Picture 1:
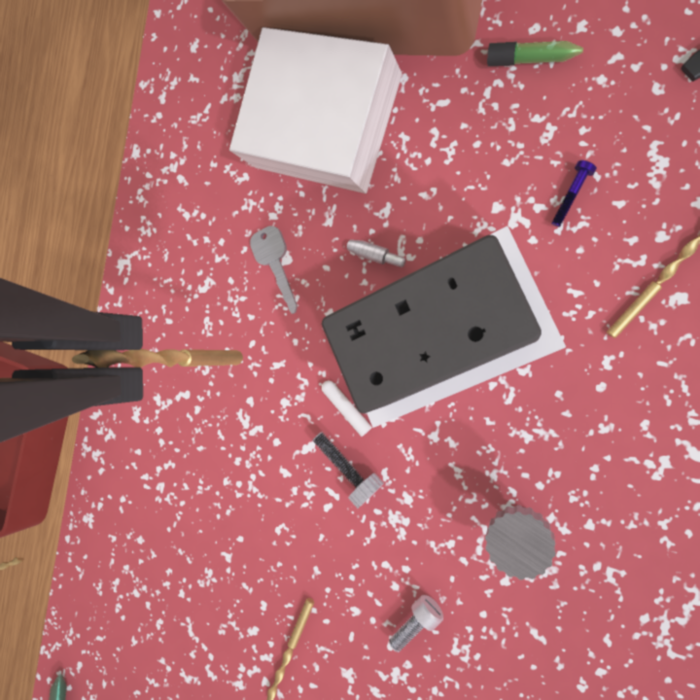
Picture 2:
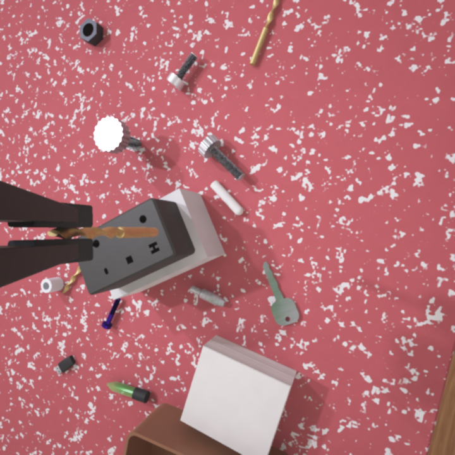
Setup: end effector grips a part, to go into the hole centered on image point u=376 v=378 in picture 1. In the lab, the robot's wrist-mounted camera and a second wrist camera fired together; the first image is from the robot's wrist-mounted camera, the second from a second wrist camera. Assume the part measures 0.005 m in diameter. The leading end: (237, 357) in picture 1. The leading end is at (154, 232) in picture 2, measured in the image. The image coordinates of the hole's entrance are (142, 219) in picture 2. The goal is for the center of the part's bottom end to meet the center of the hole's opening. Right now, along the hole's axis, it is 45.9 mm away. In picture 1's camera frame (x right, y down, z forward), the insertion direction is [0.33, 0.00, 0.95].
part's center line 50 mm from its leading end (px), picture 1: (134, 358)
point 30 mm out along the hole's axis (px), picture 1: (352, 382)
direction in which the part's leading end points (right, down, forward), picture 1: [0.33, 0.00, 0.95]
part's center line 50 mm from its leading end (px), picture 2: (87, 232)
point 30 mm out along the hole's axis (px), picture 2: (115, 217)
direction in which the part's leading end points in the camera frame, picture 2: [0.33, 0.00, 0.95]
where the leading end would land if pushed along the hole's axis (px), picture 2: (191, 231)
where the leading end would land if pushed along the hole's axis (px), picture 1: (293, 356)

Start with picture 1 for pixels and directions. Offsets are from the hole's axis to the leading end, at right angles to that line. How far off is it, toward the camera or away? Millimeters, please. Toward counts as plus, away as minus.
-35.5 mm

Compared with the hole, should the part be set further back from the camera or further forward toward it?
Further forward

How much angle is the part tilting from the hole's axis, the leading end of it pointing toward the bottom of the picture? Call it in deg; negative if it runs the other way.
0

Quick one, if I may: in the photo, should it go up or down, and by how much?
Down, 11.2 mm
